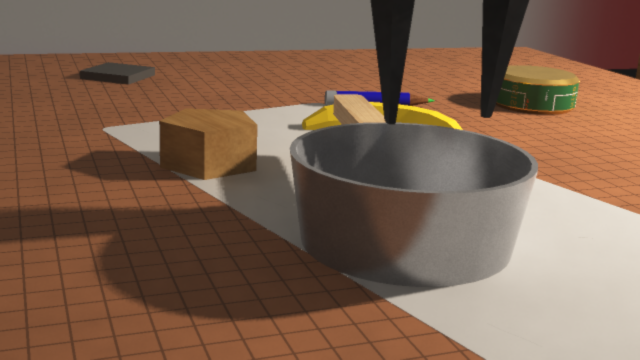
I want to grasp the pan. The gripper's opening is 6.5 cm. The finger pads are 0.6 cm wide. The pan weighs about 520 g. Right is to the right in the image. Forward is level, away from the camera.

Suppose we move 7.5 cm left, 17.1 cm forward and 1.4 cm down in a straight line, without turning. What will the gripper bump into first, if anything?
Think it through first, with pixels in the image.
Path of the gripper's tip: (439, 120) to (318, 82)
Height above the table: 6.1 cm to 4.7 cm
Nothing is in the way.
Answer: Nothing
